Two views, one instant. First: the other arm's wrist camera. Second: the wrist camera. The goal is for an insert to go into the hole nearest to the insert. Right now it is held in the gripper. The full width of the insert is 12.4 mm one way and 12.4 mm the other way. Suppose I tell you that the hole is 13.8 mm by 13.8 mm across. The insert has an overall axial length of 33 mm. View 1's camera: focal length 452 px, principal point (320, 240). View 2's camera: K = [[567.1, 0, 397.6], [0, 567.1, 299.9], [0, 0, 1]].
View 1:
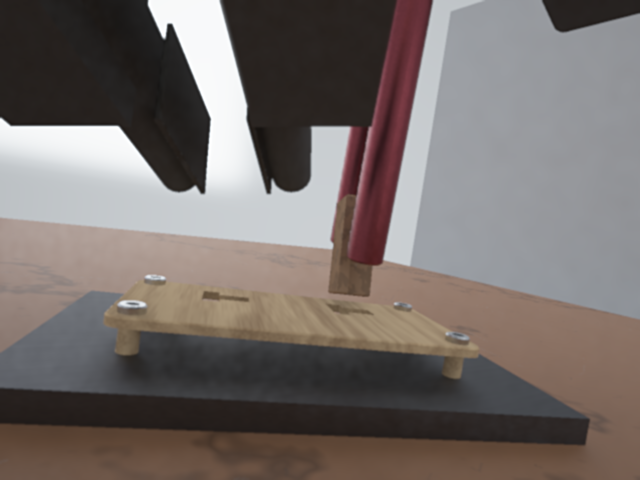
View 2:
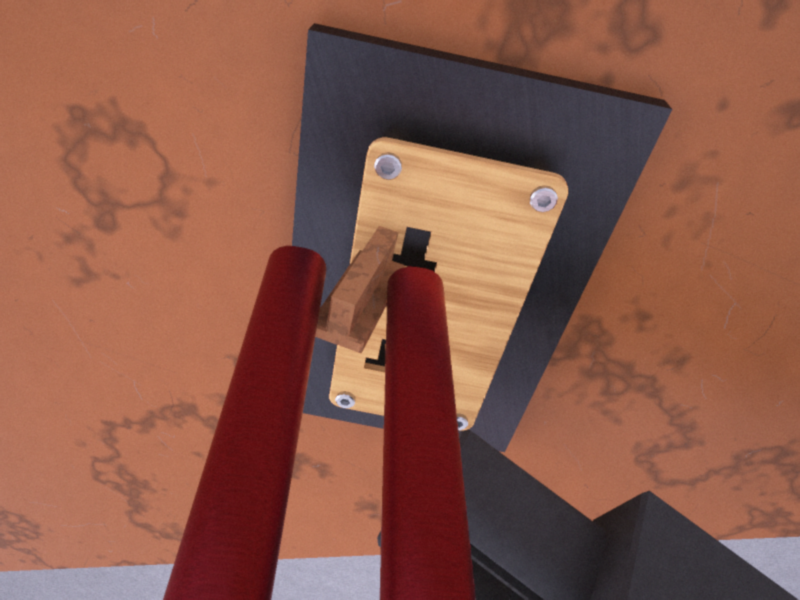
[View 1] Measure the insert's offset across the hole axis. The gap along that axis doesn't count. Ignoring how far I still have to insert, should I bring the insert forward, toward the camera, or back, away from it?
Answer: I should bring it forward.

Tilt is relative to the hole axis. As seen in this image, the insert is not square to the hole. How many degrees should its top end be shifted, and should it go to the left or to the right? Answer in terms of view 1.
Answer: 3 degrees, to the right

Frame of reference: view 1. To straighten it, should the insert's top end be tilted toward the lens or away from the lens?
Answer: Toward the lens, 11 degrees.

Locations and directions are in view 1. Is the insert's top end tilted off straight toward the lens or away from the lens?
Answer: Away from the lens, 11 degrees.

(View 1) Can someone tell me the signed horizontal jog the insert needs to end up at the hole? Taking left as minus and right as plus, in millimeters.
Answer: +1.0 mm

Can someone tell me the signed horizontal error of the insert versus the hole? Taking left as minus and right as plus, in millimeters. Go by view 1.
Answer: -1.0 mm
